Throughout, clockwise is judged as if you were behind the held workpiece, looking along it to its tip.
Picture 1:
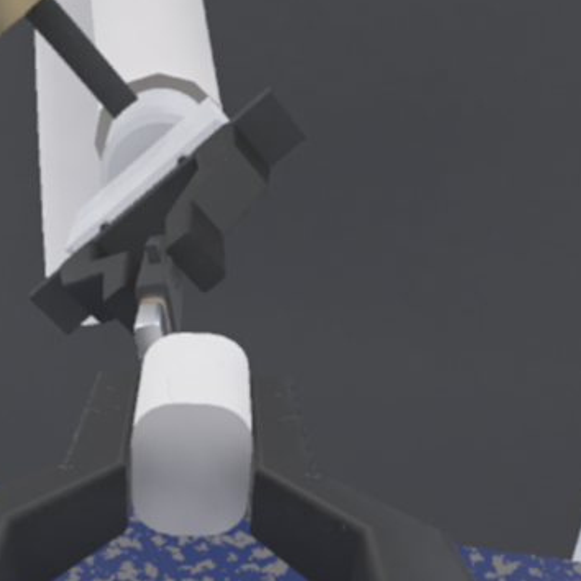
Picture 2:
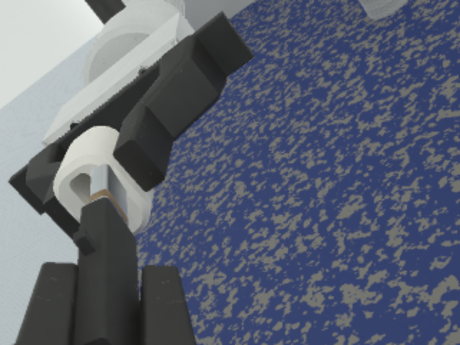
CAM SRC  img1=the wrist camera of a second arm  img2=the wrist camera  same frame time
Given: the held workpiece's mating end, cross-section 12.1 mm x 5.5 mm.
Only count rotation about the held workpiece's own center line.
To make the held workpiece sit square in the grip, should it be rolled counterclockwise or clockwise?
clockwise
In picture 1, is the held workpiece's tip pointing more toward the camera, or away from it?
toward
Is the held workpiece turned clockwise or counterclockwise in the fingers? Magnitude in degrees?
counterclockwise, 31°
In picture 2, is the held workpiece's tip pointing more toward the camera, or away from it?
away
